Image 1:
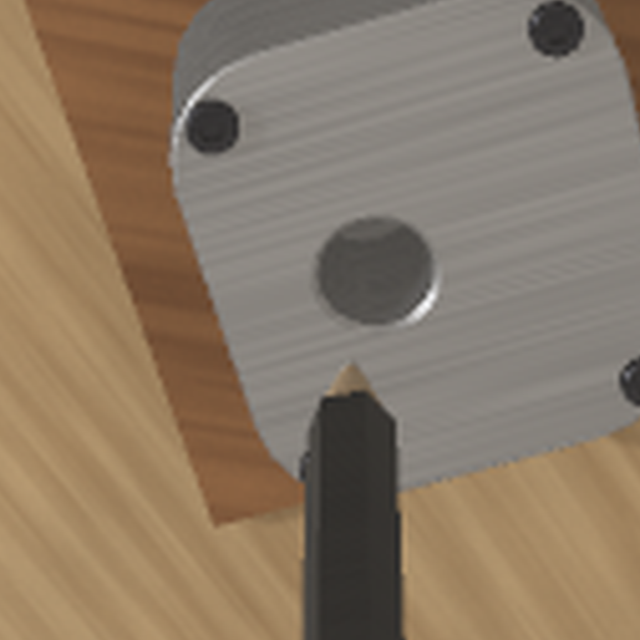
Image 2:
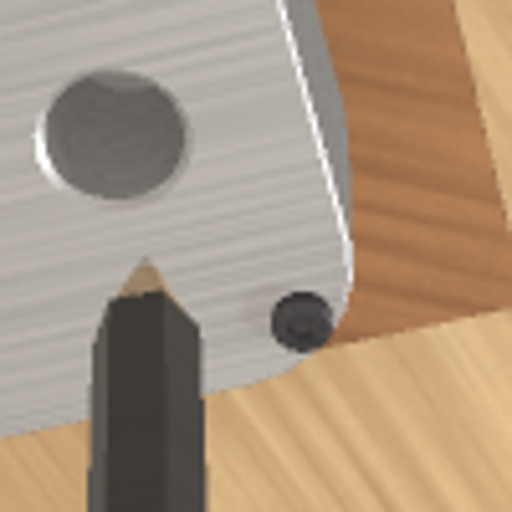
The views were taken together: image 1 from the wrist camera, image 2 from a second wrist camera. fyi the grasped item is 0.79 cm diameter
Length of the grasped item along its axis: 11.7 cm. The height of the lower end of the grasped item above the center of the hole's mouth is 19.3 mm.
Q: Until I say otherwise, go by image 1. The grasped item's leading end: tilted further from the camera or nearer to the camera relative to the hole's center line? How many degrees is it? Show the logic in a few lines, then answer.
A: If it were straight, the grasped item would be seen about 27° from end-on
It's seen about 29° from end-on
Its rear end leans 29 - 27 = 2° further from the camera, so its leading end points nearer to the camera
So: 2° nearer
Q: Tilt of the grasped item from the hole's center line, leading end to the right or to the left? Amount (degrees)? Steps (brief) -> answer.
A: Leading end at [351, 362]
30 mm back along its center line: [352, 543]
If it were straight, that would be at [371, 532]
The difference has a component of 20.7 px to the left
At about 12.6 px/mm, that's 20.7 / 12.6 = 1.6 mm
Its rear end leans asin(1.6 / 30) = 3° that way, so its leading end points to the right
So: 3° right
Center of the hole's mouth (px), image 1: [376, 275]
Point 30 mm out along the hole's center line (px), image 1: [398, 420]
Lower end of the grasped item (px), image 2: [145, 261]
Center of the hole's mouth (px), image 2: [113, 140]
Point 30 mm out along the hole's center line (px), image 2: [88, 327]
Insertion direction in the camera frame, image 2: [0.05, -0.50, 0.87]
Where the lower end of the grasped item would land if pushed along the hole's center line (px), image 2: [157, 145]
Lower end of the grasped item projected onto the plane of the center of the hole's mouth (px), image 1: [340, 273]
